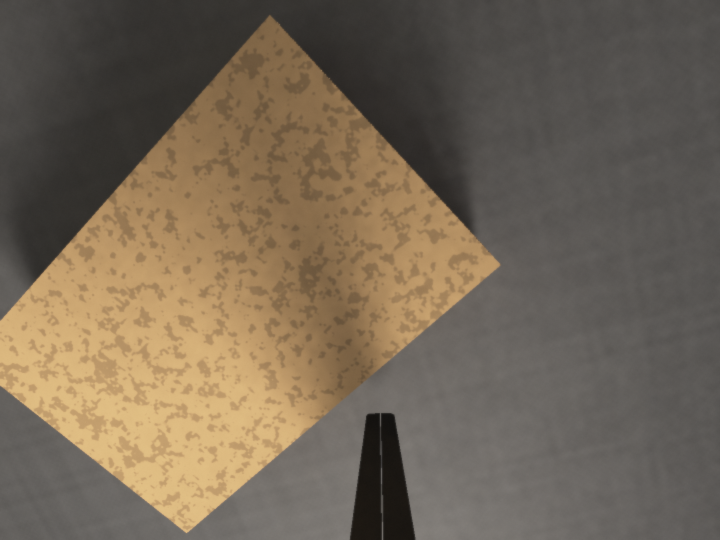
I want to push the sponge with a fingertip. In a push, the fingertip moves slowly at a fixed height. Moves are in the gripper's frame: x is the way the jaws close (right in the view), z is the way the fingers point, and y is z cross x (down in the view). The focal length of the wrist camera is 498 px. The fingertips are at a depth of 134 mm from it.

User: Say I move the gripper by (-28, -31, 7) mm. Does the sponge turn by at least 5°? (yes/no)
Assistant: no

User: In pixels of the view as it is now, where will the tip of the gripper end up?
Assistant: (267, 316)

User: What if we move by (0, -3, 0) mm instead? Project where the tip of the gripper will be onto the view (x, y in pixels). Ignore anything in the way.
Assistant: (380, 416)
